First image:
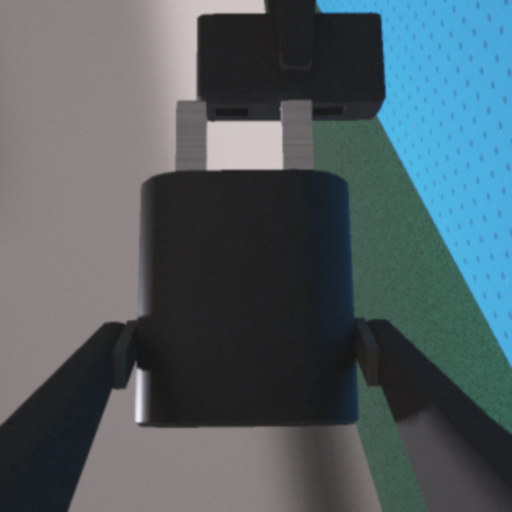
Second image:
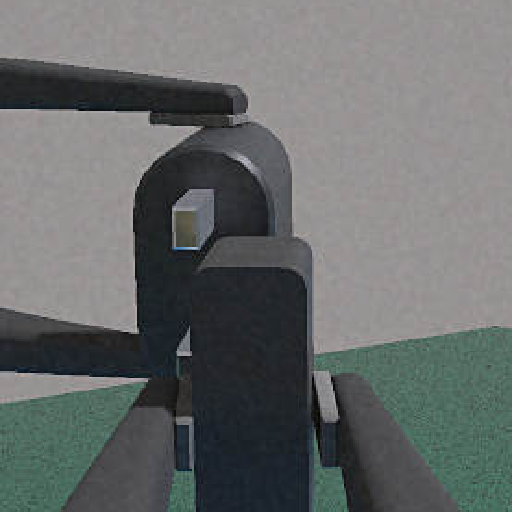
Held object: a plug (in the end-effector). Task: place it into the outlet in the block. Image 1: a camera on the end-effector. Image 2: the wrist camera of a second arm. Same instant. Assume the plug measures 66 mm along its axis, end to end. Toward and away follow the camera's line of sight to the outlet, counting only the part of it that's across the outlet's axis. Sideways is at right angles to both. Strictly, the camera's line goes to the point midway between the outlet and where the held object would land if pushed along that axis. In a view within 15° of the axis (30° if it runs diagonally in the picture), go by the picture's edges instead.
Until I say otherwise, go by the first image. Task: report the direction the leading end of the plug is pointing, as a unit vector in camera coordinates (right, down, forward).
[-0.01, -0.97, 0.25]
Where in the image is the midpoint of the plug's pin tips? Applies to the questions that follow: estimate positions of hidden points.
(243, 102)
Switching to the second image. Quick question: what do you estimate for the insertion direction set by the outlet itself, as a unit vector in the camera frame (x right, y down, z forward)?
[-0.10, 0.18, -0.98]
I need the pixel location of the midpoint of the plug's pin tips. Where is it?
(187, 302)
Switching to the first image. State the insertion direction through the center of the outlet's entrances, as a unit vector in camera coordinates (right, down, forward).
[-0.01, -0.97, 0.25]
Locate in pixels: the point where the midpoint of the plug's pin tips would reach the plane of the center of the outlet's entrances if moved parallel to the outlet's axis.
(243, 93)
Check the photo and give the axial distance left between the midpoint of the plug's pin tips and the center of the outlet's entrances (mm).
2 mm
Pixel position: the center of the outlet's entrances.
(280, 111)
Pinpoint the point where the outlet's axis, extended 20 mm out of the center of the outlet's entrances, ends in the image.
(282, 196)
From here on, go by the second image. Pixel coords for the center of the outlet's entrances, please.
(261, 360)
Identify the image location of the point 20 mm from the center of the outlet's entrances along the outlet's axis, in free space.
(272, 323)
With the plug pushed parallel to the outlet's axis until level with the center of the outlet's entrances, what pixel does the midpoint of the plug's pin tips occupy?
(185, 305)
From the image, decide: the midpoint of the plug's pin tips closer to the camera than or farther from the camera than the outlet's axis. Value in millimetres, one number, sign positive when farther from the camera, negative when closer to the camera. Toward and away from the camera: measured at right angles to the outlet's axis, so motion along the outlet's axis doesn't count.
-3
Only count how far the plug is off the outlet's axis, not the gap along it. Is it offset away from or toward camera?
Toward
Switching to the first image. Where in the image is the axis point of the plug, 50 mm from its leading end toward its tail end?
(246, 341)
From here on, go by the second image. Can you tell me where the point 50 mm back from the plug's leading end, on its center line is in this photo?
(227, 235)
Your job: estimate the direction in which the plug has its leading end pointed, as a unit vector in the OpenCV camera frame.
[-0.10, 0.18, -0.98]
